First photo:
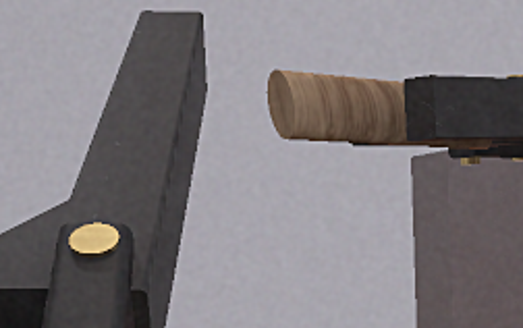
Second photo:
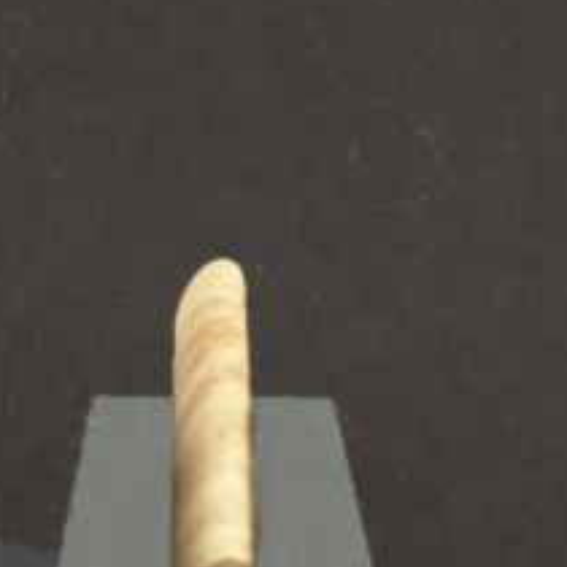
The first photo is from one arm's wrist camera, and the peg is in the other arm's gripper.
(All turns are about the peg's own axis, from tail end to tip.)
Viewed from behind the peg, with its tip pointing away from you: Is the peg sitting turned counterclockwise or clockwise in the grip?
clockwise

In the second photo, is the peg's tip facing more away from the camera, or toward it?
away
